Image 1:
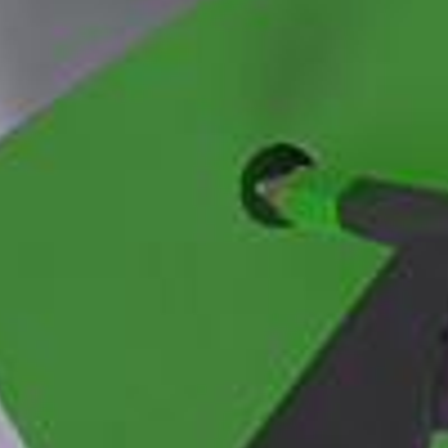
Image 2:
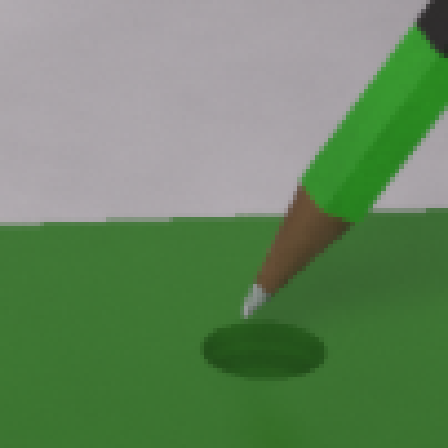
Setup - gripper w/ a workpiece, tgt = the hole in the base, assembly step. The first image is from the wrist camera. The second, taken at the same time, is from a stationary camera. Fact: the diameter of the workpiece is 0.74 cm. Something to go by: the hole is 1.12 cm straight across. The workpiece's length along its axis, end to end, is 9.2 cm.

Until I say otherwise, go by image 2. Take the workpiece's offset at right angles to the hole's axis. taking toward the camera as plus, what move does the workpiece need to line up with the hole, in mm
+1.2 mm
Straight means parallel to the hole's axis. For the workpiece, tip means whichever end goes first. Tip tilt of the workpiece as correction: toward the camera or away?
As correction, the tip should be tilted 14° toward the camera.
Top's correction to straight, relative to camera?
14° away from the camera.
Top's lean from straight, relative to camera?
14° toward the camera.
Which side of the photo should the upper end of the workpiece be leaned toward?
The left.
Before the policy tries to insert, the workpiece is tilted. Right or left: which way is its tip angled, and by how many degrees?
Left, 28 degrees
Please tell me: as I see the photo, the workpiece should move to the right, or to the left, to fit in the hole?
To the right
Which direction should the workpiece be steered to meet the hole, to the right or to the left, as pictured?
It should be steered to the right.
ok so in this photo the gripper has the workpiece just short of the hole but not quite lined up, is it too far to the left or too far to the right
too far to the left
